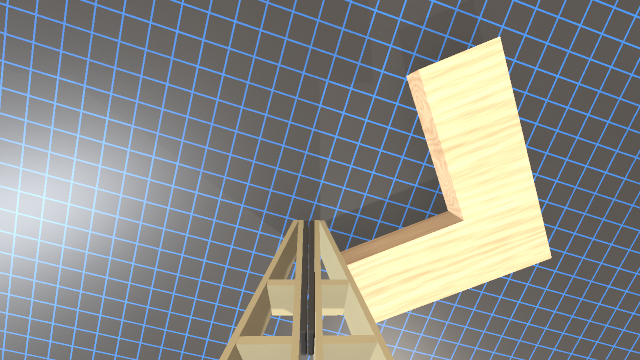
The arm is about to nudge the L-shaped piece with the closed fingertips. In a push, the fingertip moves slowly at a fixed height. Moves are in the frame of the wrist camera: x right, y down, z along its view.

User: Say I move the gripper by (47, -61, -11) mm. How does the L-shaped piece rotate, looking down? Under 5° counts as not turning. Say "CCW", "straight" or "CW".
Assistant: CW
